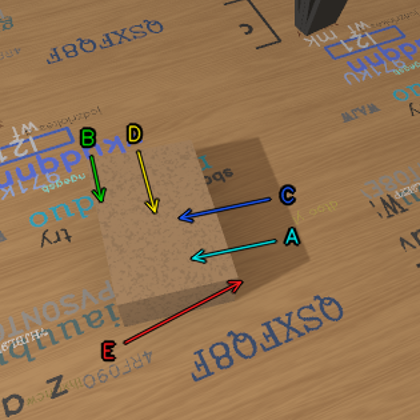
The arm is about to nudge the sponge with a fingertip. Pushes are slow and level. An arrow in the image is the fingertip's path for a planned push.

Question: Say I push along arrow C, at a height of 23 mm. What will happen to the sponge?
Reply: It slides along with almost no turn.
